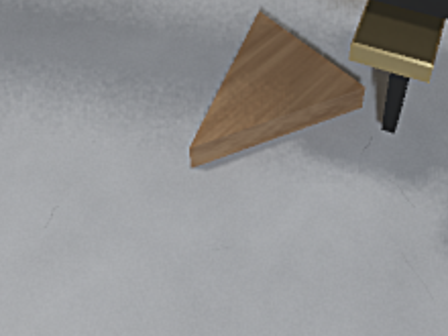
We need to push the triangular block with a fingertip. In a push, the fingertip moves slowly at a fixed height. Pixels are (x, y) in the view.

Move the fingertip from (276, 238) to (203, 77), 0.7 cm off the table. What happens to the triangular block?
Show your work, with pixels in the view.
In the view, it goes mostly up.
The center of mass is at (272, 88).
The push's line passes left of the center of mass.
Pushing up, left of the center of mass, turns it clockwise.
Answer: It slides, and turns clockwise by about 50° (seen from above).
